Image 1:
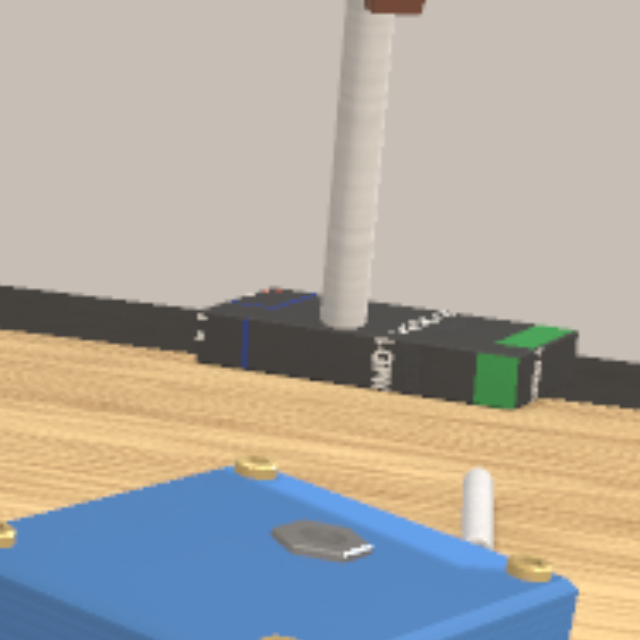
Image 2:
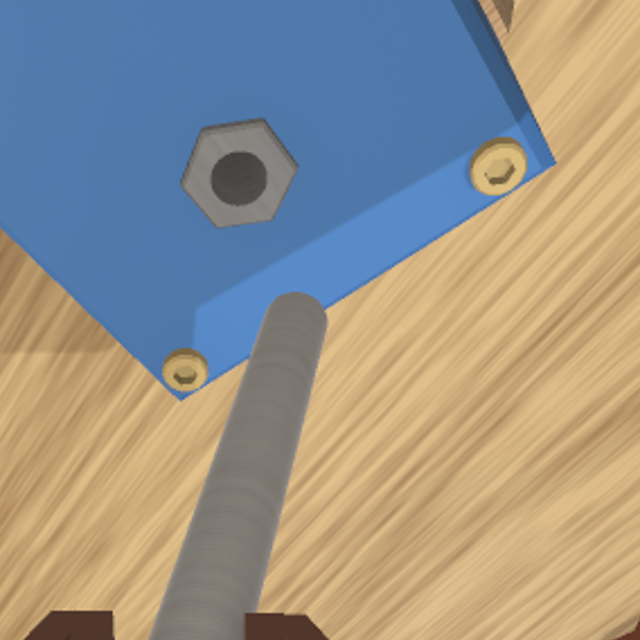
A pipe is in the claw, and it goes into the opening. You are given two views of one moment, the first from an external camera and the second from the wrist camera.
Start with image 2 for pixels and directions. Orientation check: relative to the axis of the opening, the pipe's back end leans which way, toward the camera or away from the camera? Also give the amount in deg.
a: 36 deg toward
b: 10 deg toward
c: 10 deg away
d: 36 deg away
b

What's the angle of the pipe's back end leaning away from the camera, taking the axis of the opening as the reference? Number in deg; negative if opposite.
-10

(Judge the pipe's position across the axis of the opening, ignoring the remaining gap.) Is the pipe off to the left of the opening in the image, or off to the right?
It's off to the right.

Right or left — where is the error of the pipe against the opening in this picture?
Right

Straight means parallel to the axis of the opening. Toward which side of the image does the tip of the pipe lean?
Right

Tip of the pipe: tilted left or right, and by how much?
Right by 11°
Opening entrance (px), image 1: (322, 535)
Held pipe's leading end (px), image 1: (343, 318)
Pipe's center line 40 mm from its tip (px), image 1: (366, 44)
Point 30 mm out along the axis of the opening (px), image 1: (359, 327)
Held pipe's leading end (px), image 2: (295, 322)
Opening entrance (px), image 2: (239, 179)
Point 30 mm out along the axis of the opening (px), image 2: (246, 330)
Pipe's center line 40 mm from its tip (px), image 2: (218, 578)
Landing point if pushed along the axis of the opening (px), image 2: (279, 172)
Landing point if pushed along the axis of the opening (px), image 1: (307, 523)

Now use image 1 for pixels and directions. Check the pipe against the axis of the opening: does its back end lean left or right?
Left

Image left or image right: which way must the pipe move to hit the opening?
Image right

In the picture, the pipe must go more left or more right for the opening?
More right
